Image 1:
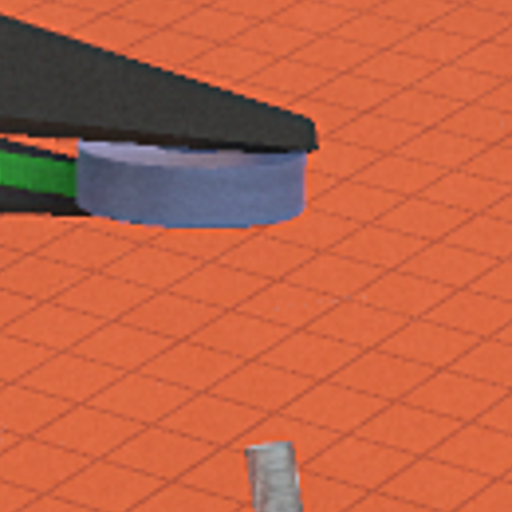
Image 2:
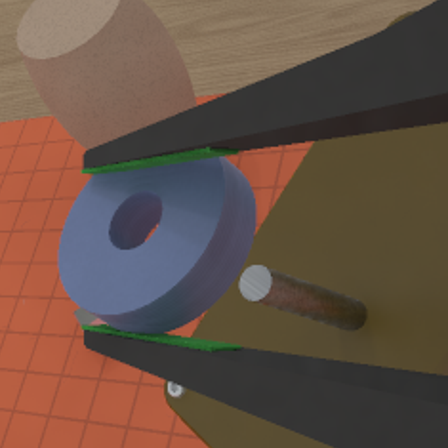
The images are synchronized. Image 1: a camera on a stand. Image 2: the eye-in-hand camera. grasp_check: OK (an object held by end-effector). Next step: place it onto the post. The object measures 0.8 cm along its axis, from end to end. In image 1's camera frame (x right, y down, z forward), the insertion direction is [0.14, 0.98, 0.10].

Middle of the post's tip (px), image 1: (268, 445)
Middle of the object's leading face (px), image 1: (190, 206)
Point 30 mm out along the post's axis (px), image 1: (235, 221)
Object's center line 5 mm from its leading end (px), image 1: (191, 168)
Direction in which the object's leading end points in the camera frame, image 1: [-0.04, 0.97, 0.24]
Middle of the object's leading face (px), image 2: (168, 244)
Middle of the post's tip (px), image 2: (255, 282)
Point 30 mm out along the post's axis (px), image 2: (144, 245)
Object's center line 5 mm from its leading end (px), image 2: (147, 229)
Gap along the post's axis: 33.1 mm
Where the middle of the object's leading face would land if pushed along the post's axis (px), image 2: (293, 287)
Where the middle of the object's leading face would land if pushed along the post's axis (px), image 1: (227, 455)
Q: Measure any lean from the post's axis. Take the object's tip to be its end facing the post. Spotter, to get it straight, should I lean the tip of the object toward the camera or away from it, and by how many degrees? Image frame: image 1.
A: Toward the camera, 9°
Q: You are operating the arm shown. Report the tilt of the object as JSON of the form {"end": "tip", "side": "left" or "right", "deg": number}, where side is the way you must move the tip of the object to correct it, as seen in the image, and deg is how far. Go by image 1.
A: {"end": "tip", "side": "right", "deg": 10}
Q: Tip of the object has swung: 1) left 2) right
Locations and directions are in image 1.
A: 1
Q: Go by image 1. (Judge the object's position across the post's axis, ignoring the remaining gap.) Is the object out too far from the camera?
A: No
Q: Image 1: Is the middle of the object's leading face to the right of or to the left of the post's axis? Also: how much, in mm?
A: Left, 5.5 mm
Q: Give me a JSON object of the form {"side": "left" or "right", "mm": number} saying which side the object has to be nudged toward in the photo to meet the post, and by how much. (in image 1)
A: {"side": "right", "mm": 5.5}
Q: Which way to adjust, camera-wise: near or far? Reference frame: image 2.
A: Far.
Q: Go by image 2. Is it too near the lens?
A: Yes
